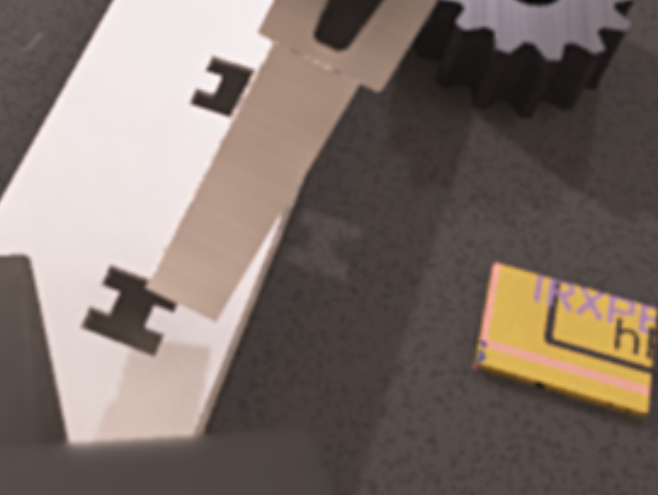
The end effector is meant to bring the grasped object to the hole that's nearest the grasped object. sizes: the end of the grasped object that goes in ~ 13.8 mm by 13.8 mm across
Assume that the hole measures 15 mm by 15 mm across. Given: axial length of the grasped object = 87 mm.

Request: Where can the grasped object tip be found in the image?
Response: (191, 279)
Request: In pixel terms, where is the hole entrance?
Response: (131, 309)
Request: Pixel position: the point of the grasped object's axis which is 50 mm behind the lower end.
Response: (302, 81)
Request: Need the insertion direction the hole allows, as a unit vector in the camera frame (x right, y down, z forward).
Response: [0.02, 0.60, 0.80]
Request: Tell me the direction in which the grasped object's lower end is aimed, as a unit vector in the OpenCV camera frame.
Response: [-0.26, 0.69, 0.68]
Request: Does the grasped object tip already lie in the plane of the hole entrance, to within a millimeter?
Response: No
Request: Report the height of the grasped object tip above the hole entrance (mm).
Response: 10.8 mm
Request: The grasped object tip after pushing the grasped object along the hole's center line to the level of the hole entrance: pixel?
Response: (187, 308)
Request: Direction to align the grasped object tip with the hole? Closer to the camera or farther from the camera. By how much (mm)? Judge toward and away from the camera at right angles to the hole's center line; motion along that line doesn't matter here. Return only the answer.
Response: Closer, 1.6 mm
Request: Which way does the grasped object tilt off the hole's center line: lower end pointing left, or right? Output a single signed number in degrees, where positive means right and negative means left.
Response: -14.5
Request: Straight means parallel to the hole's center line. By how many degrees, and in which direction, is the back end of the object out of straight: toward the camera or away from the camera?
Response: 11.1°, away from the camera
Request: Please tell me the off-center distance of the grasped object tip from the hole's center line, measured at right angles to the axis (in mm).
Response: 10.4 mm
